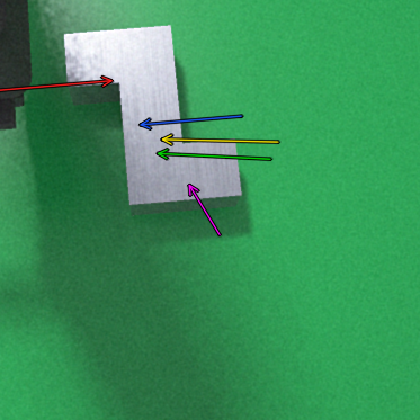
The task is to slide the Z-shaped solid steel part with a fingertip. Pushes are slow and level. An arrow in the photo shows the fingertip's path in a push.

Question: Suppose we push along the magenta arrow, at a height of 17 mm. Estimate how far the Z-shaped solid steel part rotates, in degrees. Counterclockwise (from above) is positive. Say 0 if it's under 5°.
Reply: 0

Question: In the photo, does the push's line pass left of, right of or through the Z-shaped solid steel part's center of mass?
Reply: Through it

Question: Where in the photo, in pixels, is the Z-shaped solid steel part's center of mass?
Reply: [150, 121]

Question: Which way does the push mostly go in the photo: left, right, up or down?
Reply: up

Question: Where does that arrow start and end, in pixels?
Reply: From [219, 234] to [189, 185]
